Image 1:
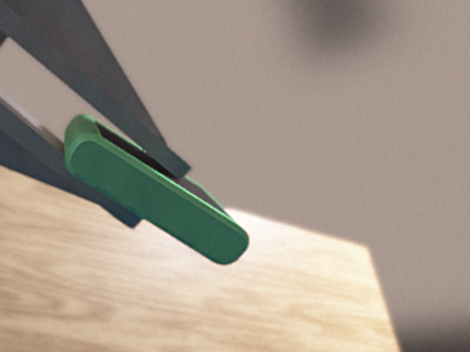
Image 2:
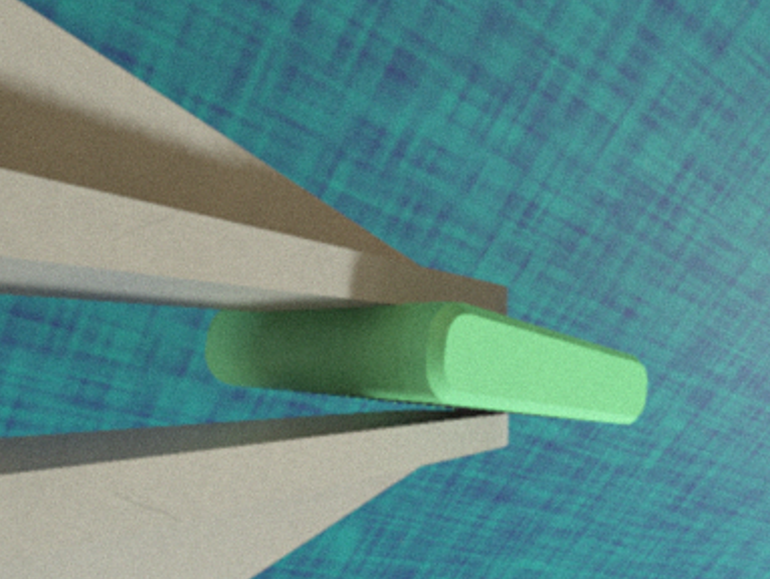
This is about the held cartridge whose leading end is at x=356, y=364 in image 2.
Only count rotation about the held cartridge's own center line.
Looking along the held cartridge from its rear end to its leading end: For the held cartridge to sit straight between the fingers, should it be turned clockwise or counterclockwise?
counterclockwise

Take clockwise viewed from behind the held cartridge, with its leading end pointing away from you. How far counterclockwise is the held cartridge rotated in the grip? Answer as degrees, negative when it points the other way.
-7

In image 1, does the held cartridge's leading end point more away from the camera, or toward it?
toward

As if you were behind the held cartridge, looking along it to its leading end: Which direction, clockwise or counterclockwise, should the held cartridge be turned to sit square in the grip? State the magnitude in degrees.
counterclockwise, 7°
